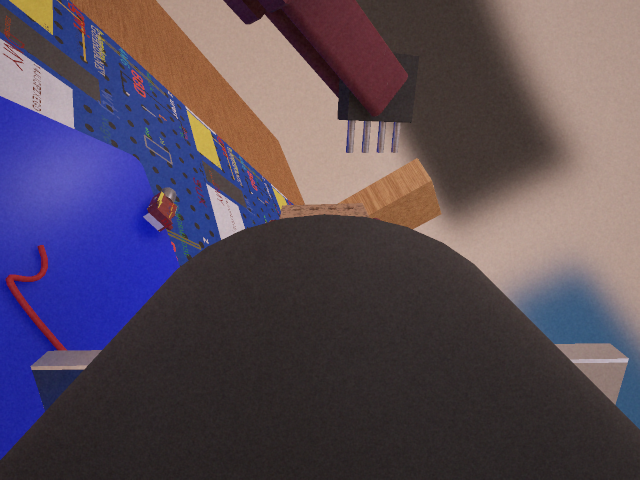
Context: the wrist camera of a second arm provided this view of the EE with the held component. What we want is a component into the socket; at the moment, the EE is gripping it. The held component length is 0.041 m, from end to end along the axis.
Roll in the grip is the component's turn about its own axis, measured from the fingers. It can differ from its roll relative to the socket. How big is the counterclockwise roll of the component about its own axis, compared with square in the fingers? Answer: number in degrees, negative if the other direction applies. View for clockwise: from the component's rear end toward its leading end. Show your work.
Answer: Across its leading end, its midline runs from [346, 152] to [396, 152]
Square in the fingers, that would run from [346, 152] to [396, 152]
So it's rolled about 0°
Answer: 0
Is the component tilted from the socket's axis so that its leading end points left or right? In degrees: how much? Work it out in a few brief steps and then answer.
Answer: Leading end at [372, 152]
10 mm back along its center line: [374, 129]
If it were straight, that would be at [373, 129]
The difference has a component of 1.3 px right
At about 2.29 px/mm, that's 1.3 / 2.29 = 0.6 mm
Its rear end leans asin(0.6 / 10) = 3° that way, so its leading end points left
Answer: left, 3°
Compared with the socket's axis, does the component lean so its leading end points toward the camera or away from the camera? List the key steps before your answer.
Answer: If it were straight, the component would be seen about 81° from end-on
It's seen about 85° from end-on
Its rear end leans 85 - 81 = 4° away from the camera, so its leading end points toward the camera
Answer: toward
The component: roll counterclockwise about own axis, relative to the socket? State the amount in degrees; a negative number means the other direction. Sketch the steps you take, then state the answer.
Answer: Across its leading end, its midline runs from [346, 152] to [396, 152]
Matched to the socket, that would run from [342, 151] to [401, 153]
So it's rolled about 24° counterclockwise
Answer: +24
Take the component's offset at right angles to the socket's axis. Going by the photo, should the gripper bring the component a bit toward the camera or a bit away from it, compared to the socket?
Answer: A bit toward the camera, 9.3 mm.
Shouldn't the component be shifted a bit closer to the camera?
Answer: Yes
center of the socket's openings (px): [322, 208]
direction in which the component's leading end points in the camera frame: [-0.04, 0.95, 0.32]
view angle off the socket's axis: 72°
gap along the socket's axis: 23.3 mm
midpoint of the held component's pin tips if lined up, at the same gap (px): [321, 156]
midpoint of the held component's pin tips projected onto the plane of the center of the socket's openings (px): [370, 202]
